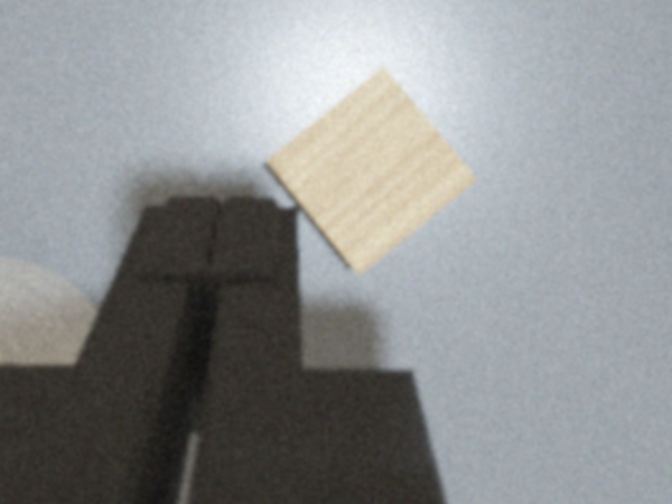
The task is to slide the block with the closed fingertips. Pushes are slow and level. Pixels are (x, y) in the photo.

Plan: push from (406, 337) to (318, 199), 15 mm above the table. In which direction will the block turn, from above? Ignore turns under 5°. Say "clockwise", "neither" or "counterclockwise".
clockwise

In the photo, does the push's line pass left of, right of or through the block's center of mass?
Left of it

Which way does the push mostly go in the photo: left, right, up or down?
up
